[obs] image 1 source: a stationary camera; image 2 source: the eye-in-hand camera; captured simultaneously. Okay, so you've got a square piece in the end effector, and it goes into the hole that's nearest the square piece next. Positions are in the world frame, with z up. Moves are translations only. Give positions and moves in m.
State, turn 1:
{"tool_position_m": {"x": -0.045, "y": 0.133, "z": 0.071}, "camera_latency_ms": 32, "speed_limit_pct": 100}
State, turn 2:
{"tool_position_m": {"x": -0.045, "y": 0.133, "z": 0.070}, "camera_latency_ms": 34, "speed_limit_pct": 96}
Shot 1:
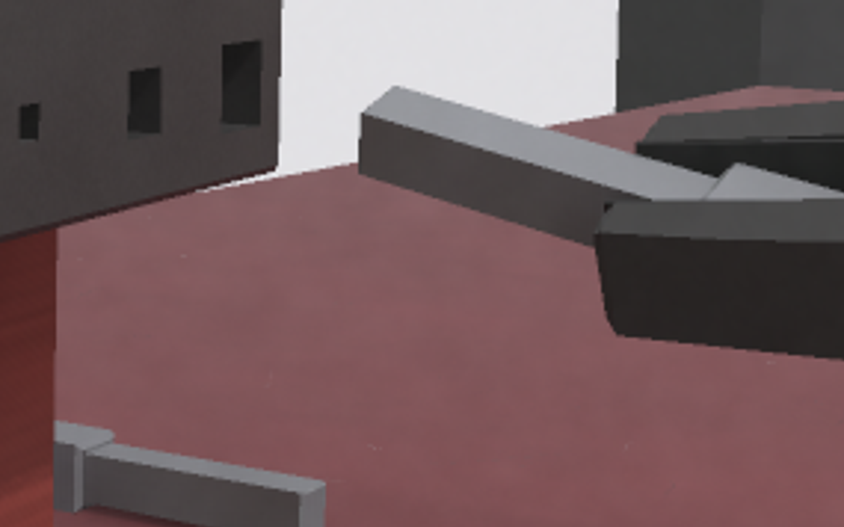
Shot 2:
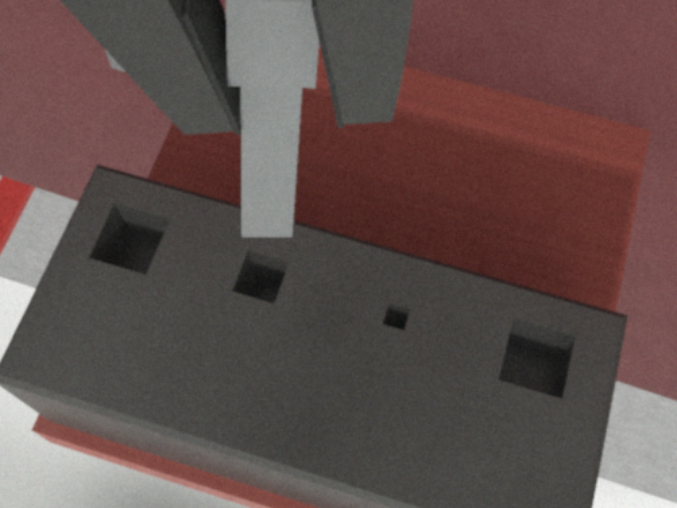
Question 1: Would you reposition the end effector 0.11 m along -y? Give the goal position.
{"x": -0.045, "y": 0.023, "z": 0.070}

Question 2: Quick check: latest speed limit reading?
96%

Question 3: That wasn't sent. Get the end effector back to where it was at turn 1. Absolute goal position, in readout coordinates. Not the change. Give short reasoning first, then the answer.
Now at {"x": -0.045, "y": 0.133, "z": 0.070}
Move by {"x": 0.000, "y": 0.000, "z": 0.001}
x: -0.045 + 0.000 = -0.045
y: 0.133 + 0.000 = 0.133
z: 0.070 + 0.001 = 0.071
Answer: {"x": -0.045, "y": 0.133, "z": 0.071}
